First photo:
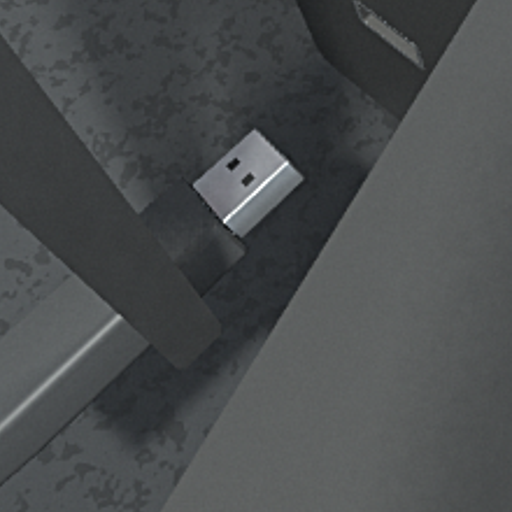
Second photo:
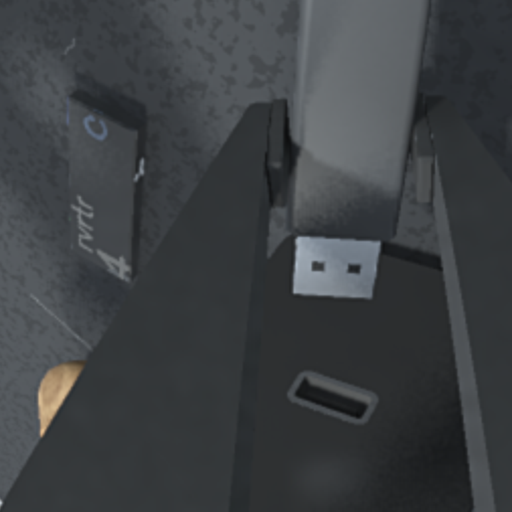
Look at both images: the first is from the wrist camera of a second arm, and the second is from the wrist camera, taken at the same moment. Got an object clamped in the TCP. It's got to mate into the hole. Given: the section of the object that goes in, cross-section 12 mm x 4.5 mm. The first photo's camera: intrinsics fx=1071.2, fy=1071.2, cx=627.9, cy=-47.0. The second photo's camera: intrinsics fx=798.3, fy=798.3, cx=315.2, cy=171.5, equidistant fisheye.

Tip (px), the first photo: (280, 152)
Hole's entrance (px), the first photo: (388, 34)
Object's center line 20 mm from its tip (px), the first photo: (169, 254)
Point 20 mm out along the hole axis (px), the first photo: (289, 123)
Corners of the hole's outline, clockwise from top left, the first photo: (357, 3), (414, 47), (419, 64), (364, 21)
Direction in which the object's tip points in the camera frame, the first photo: [0.67, -0.66, 0.35]
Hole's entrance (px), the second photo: (332, 397)
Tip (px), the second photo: (332, 287)
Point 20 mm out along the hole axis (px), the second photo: (332, 316)
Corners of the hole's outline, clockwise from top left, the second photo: (305, 374), (373, 397), (361, 420), (292, 396)
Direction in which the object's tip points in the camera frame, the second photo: [-0.08, 0.85, 0.52]
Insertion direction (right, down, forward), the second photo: [0.02, 0.81, 0.58]
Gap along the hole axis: 23.6 mm
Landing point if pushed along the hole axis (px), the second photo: (333, 384)
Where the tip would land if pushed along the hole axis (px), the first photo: (396, 46)

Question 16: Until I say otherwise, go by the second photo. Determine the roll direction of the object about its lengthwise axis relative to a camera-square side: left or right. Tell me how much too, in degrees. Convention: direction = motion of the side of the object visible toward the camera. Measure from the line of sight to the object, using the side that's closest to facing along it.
5 deg right

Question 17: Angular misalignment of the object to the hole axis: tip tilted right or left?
Left

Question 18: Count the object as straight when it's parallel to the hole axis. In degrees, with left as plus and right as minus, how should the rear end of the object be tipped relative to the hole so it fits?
+5°

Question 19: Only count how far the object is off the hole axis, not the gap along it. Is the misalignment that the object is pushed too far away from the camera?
Yes

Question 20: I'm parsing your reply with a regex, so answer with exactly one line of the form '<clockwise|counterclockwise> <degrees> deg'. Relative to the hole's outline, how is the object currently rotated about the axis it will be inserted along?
counterclockwise 24 deg

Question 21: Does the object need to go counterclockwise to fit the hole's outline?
No

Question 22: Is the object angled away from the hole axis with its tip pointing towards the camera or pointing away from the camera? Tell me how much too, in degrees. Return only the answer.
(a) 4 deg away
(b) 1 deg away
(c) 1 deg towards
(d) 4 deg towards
d

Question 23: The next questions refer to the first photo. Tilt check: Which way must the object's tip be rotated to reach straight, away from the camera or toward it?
The tip must be rotated 7° away from the camera.
